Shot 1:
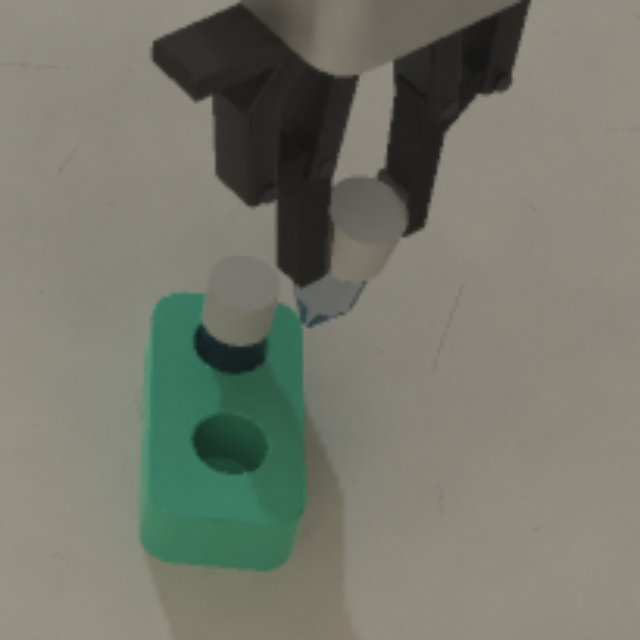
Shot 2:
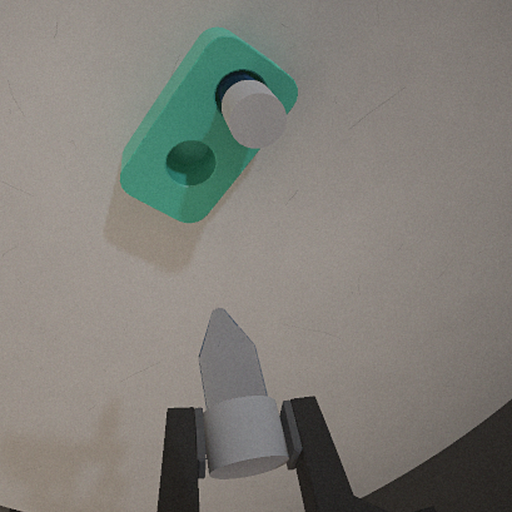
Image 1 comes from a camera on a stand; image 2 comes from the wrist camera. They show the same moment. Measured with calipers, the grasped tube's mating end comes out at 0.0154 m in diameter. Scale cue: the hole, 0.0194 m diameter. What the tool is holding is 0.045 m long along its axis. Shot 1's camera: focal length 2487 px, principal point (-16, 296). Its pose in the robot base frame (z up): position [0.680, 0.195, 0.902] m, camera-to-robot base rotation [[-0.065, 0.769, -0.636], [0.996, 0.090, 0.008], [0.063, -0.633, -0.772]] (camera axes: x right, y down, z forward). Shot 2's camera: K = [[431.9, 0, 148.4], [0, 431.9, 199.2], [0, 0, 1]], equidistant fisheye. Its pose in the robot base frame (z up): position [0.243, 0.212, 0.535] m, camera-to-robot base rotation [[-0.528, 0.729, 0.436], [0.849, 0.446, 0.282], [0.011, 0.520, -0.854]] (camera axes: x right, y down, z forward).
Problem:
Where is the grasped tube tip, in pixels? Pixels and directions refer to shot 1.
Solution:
(308, 320)
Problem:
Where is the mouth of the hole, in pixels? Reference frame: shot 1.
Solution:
(230, 442)
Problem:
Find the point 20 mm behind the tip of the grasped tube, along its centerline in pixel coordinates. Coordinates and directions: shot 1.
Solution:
(333, 273)
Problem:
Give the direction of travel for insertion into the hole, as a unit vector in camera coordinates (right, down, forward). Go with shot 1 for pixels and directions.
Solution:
[-0.06, 0.63, 0.77]
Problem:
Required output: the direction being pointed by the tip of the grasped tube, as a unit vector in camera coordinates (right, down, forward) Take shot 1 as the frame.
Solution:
[-0.18, 0.54, 0.82]
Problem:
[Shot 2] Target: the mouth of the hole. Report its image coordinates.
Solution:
(191, 164)
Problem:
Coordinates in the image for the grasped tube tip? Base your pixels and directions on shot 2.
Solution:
(218, 311)
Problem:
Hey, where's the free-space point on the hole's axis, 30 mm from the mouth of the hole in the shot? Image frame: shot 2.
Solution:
(200, 206)
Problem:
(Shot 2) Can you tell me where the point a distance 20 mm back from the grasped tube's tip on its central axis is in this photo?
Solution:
(231, 374)
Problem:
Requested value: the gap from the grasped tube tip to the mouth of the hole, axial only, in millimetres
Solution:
64.3 mm
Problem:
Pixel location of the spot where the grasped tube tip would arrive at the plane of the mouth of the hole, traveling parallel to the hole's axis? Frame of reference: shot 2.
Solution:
(195, 194)
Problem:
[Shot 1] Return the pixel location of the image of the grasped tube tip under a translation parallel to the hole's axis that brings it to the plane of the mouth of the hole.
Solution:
(266, 477)
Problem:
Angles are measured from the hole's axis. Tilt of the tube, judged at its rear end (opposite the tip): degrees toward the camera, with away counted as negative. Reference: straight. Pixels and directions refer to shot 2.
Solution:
-9°
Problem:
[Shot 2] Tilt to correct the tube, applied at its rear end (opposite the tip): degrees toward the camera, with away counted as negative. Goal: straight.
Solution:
9°
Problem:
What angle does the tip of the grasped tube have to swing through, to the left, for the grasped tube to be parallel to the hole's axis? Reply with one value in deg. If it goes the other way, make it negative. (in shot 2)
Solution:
-1
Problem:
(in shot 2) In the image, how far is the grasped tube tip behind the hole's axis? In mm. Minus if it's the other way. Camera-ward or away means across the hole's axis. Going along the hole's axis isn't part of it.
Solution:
13.8
